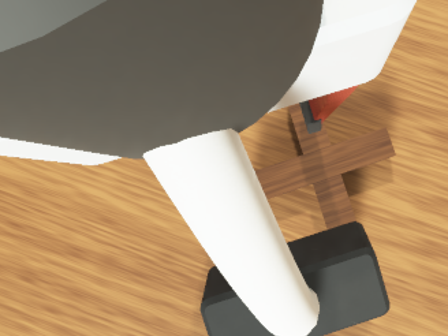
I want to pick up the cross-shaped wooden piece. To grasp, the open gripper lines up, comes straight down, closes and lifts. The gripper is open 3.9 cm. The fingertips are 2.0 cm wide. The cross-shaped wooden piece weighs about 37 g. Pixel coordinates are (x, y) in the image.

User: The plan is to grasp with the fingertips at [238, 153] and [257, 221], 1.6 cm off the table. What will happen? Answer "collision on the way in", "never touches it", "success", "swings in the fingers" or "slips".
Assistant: success
